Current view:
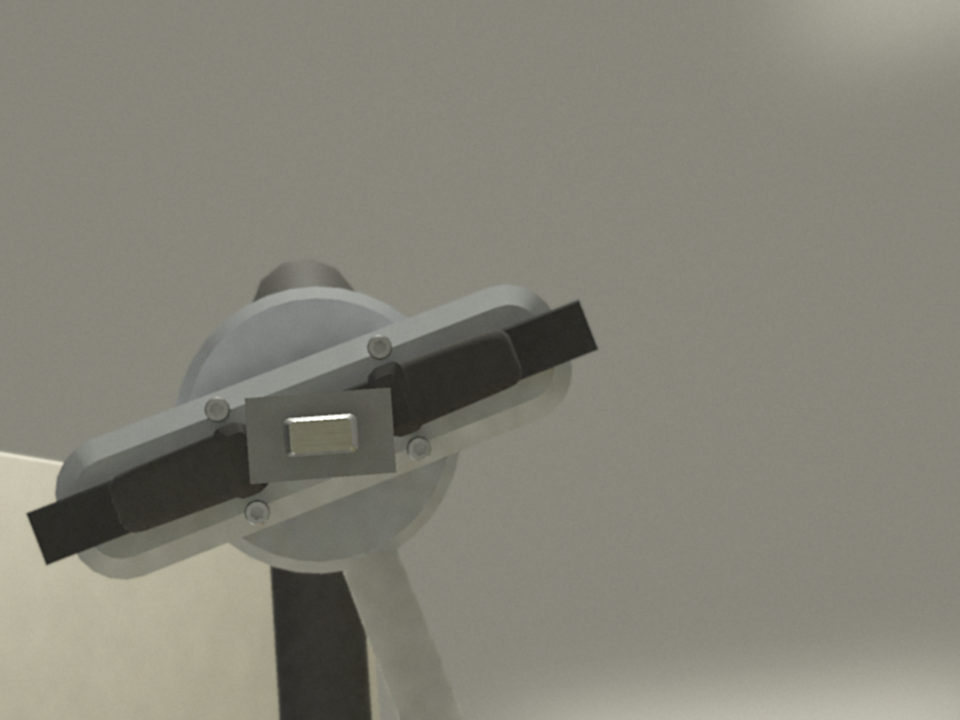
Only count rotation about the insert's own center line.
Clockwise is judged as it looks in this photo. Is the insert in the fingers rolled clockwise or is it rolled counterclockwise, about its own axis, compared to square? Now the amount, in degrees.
clockwise, 17°
